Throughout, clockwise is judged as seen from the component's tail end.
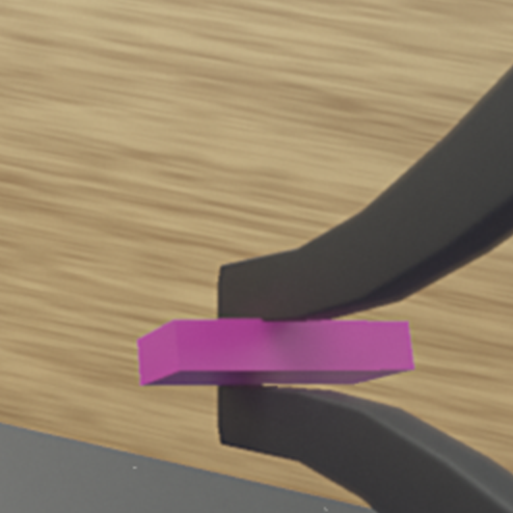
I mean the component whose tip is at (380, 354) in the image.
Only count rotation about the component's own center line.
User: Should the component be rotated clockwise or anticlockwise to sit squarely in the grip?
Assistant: Clockwise
